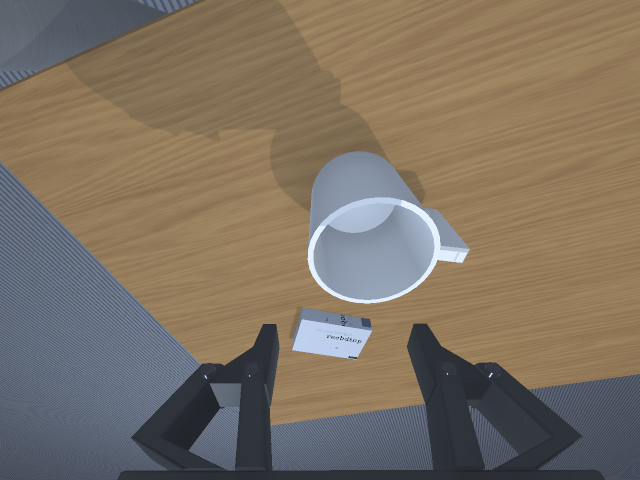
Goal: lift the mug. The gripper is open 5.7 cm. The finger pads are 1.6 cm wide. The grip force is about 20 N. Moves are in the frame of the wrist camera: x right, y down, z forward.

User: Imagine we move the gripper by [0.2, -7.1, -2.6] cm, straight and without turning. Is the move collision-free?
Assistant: Yes.

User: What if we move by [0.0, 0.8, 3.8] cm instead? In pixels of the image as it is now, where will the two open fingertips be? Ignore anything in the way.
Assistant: [288, 325] and [387, 325]

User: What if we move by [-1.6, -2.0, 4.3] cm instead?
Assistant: [262, 276] and [357, 276]

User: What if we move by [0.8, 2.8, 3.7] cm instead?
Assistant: [302, 361] and [401, 360]

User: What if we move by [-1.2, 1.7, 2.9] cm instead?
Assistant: [264, 347] and [369, 347]

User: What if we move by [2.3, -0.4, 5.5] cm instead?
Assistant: [327, 298] and [415, 298]

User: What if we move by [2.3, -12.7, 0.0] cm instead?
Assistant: [331, 42] and [462, 41]

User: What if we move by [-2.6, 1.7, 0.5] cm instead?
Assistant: [222, 369] and [349, 369]

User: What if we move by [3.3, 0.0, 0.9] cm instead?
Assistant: [350, 328] and [472, 328]
